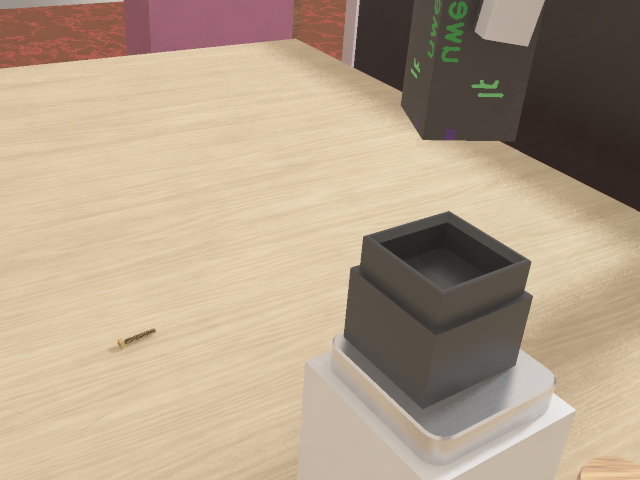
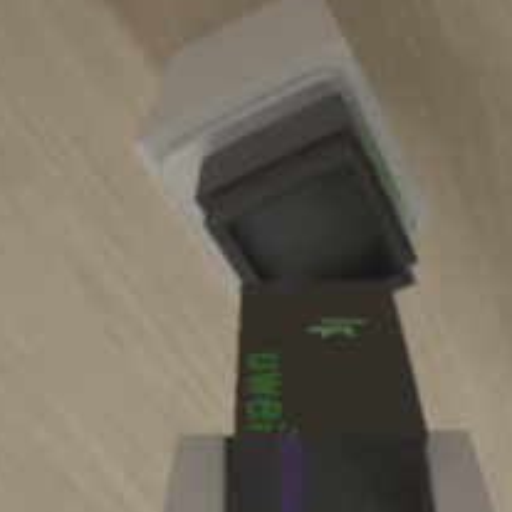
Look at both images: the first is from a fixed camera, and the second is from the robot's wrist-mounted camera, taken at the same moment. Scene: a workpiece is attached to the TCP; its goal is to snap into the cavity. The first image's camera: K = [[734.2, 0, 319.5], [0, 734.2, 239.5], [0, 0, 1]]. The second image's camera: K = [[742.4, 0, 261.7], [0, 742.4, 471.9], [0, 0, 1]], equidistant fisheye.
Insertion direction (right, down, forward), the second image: [0.00, -0.71, 0.71]
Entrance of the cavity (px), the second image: (313, 254)
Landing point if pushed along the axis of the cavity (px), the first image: (433, 251)
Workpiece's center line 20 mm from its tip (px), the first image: (468, 47)
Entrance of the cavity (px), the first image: (446, 247)
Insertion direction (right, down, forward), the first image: [-0.06, 0.86, 0.50]

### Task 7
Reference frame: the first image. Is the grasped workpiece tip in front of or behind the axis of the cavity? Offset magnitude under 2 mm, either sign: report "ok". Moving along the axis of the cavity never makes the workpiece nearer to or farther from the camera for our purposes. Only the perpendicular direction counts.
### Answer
In front

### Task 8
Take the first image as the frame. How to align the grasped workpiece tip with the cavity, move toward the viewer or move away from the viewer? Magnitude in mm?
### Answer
3.7 mm away
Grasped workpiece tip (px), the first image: (455, 122)

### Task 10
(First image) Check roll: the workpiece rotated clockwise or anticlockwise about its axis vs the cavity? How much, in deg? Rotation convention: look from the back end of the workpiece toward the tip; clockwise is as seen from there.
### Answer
27 deg clockwise

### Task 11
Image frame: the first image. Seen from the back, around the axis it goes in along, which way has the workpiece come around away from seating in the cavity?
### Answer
Clockwise
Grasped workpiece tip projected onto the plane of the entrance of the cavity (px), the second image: (303, 236)
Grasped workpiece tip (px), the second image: (314, 341)
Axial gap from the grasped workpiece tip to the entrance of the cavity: 39.6 mm

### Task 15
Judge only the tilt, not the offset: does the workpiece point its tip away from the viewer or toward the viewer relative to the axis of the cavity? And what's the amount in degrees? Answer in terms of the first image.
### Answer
0 deg

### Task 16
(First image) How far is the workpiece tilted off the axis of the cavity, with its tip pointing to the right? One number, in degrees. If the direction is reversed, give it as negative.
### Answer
0
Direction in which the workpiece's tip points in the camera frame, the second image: [0.00, -0.71, 0.70]

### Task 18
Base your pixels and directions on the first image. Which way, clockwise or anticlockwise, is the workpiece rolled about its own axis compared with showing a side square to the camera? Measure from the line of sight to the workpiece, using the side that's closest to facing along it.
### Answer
Anticlockwise
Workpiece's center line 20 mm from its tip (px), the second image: (321, 419)
